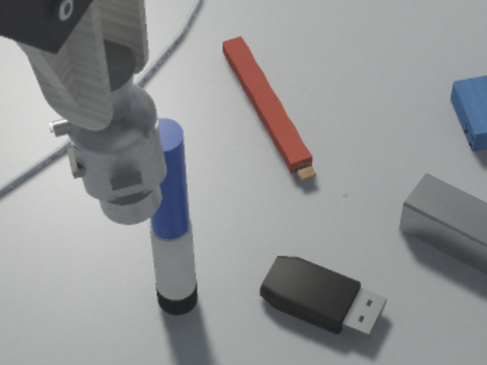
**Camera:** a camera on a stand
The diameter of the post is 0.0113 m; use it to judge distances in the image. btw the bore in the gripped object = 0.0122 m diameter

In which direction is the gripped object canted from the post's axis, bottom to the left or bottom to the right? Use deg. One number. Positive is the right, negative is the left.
3
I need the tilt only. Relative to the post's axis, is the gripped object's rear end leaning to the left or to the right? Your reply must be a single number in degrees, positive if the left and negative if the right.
3
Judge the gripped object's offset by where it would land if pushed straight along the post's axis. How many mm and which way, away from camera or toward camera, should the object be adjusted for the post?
22 mm away from the camera.
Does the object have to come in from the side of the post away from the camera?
No
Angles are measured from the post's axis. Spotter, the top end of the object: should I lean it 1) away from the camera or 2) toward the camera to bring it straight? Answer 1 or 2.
1
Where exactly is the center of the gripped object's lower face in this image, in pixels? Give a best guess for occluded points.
(130, 199)
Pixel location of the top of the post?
(161, 134)
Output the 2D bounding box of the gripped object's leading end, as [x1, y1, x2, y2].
[100, 173, 161, 225]
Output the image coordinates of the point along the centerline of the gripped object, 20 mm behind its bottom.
(119, 152)
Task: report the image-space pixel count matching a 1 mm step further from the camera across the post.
3.0
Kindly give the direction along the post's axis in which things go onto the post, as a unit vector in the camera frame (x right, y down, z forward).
[0.07, 0.58, 0.81]
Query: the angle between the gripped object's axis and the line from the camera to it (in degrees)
34
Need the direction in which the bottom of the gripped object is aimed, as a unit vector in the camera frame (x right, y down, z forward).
[0.12, 0.55, 0.82]
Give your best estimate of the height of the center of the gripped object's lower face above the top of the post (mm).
3
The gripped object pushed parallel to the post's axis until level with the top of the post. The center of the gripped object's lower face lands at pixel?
(131, 206)
